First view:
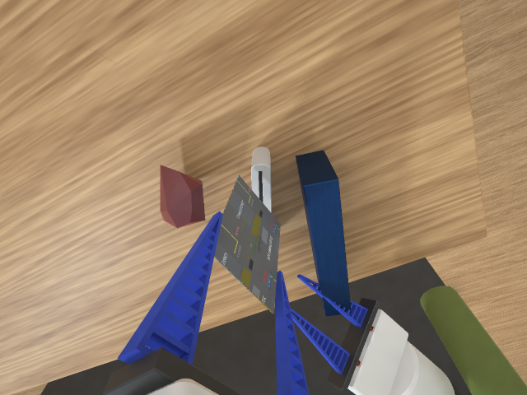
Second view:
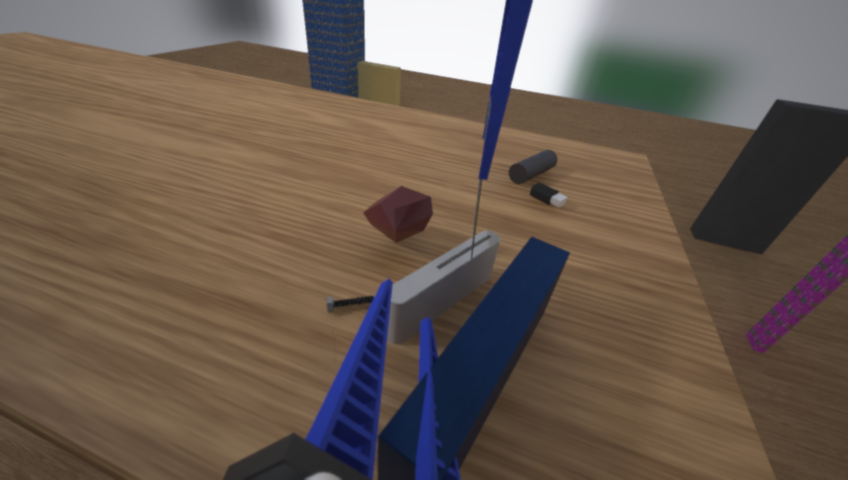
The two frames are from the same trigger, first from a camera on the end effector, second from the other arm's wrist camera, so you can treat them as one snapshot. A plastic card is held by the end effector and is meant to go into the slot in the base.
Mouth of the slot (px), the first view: (261, 201)
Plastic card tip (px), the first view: (260, 200)
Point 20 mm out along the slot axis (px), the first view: (261, 215)
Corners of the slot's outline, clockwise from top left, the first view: (258, 171), (262, 171), (263, 228), (260, 228)
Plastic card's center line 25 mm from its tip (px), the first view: (256, 218)
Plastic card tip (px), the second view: (473, 236)
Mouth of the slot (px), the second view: (465, 250)
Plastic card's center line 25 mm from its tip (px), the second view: (477, 204)
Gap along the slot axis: 8.6 mm
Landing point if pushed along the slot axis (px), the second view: (471, 246)
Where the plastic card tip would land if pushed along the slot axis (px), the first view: (260, 195)

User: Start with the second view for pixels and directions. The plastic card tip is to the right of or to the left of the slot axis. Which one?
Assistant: Right

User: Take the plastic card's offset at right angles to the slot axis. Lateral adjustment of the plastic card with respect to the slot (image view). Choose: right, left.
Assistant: Left

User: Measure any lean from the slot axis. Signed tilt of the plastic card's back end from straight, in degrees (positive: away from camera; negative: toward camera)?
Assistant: +4°

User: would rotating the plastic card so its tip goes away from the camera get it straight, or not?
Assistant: yes

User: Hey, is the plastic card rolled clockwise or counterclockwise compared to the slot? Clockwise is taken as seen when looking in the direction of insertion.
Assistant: Counterclockwise

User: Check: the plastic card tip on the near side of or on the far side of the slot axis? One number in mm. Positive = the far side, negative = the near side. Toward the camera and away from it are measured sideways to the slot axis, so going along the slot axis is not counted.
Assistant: 5.5

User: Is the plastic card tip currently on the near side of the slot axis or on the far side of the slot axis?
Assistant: Far side

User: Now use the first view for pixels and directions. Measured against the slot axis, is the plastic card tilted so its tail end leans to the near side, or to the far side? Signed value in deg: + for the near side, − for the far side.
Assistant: 1
